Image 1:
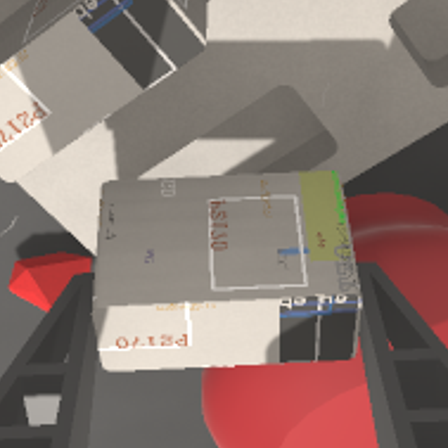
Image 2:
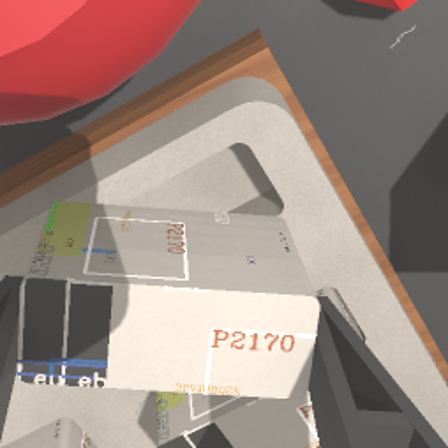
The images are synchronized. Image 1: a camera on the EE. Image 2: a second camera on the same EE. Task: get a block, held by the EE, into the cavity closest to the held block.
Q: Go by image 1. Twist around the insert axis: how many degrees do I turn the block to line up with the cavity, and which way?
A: 35°, counterclockwise

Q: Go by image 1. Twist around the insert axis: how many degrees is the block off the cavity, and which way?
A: 35°, clockwise

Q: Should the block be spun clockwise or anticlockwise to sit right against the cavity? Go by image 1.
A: anticlockwise

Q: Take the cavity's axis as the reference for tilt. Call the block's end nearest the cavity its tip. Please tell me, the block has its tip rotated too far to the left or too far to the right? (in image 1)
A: Too far to the left.

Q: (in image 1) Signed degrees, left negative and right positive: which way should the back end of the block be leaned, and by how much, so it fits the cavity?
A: -3°

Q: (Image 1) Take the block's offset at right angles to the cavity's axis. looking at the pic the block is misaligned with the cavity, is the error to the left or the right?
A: to the right

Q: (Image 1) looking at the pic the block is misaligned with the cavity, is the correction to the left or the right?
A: to the left

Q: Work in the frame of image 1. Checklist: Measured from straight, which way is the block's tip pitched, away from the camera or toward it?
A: The tip is pitched 8° toward the camera.

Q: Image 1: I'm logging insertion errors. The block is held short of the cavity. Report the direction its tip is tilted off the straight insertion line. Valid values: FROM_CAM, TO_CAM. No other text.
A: TO_CAM

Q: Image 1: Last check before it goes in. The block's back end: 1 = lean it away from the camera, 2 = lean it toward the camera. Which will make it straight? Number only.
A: 2

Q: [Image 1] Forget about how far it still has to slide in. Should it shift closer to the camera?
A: Yes

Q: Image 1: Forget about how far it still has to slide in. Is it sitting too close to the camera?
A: No
